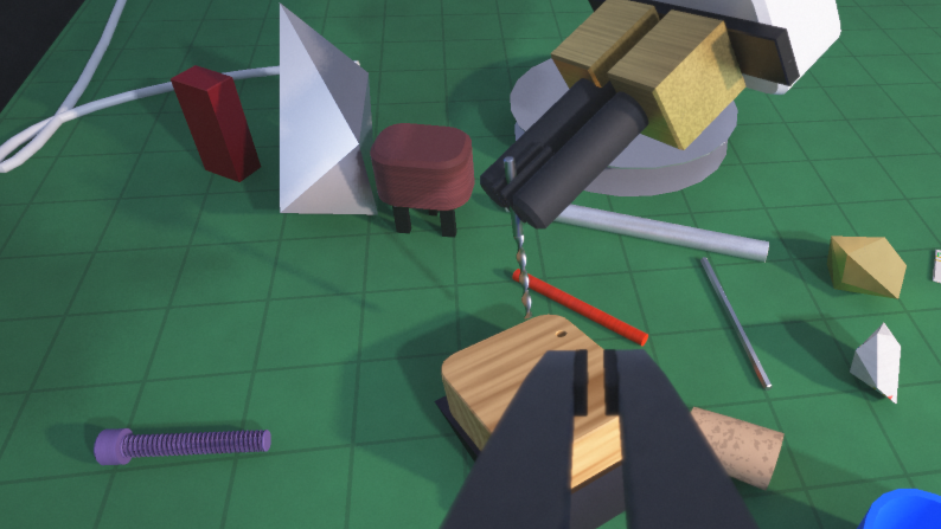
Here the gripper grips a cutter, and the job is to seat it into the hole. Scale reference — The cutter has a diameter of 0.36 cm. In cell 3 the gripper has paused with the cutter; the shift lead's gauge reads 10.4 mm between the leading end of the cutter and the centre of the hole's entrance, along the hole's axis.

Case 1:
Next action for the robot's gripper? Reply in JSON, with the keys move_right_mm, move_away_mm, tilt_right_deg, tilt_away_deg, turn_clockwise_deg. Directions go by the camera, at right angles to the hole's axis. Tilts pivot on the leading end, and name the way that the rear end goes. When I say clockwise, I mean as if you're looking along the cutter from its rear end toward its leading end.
{"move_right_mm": 11.3, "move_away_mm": 0.6, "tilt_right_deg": -1, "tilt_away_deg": 0, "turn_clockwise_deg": 0}
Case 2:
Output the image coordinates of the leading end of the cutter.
[528, 316]
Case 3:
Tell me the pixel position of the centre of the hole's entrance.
[561, 333]
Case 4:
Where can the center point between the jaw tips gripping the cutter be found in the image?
[507, 205]
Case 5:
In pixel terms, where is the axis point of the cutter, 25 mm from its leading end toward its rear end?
[521, 259]
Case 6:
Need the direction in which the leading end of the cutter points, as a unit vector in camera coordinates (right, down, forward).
[0.05, 0.82, 0.56]
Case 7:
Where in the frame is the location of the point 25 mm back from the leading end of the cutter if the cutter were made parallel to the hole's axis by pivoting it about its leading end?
[519, 259]
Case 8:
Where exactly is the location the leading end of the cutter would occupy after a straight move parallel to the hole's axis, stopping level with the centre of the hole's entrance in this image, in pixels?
[531, 338]
